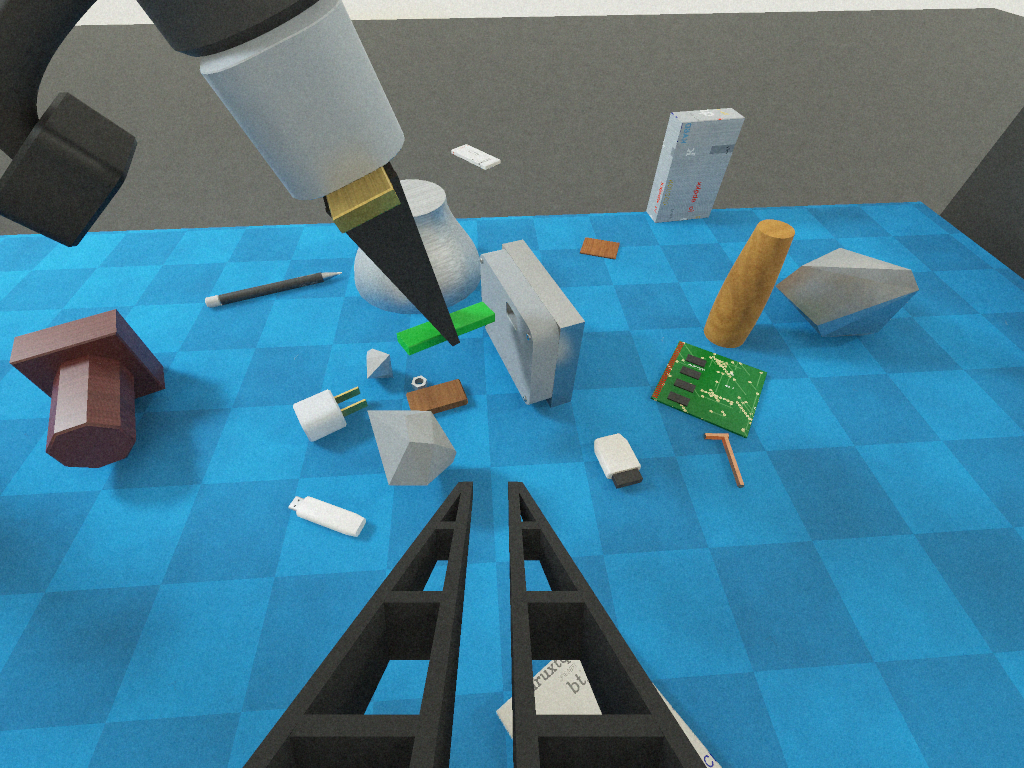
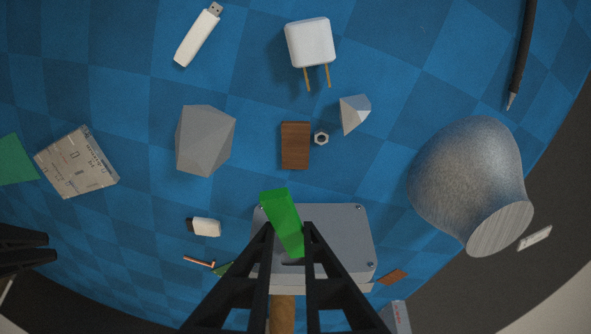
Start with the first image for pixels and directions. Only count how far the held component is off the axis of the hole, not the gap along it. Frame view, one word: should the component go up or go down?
down
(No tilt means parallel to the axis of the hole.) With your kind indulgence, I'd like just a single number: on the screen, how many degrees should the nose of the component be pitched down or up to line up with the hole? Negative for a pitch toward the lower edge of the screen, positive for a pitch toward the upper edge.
-6.1°
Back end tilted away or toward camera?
toward
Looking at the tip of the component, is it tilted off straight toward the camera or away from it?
Away
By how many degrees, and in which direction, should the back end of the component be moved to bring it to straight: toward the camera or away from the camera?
13.9°, away from the camera
